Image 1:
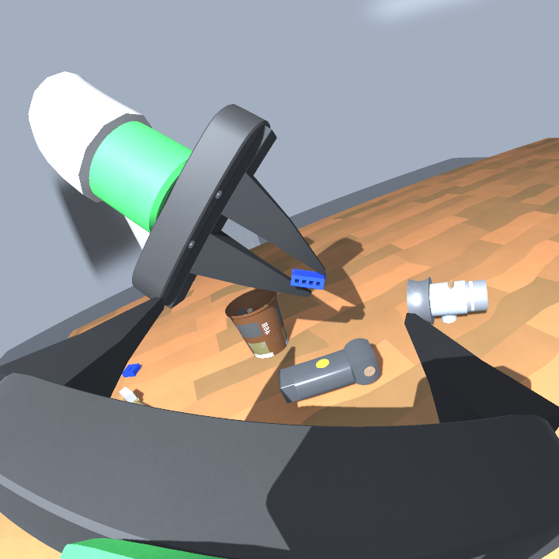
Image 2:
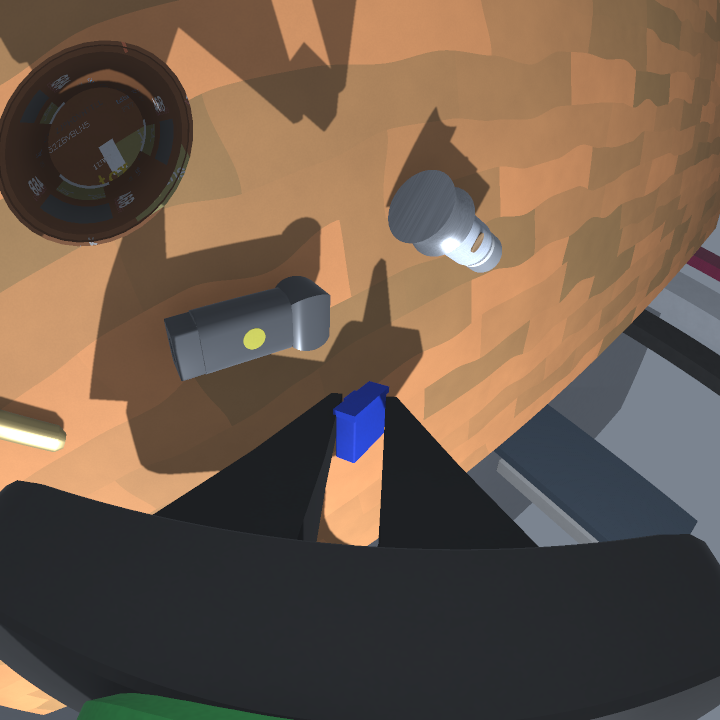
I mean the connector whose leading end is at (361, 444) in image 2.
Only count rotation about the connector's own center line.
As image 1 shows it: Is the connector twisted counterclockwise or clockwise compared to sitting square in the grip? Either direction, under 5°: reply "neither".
counterclockwise

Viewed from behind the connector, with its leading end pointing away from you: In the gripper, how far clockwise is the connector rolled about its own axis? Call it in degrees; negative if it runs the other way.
+25.4

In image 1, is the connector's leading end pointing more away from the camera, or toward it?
toward

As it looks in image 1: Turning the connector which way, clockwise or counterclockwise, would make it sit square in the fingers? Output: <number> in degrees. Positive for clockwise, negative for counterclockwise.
+25.4

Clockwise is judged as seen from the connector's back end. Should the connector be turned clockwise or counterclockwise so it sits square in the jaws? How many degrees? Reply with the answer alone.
counterclockwise, 25.4°
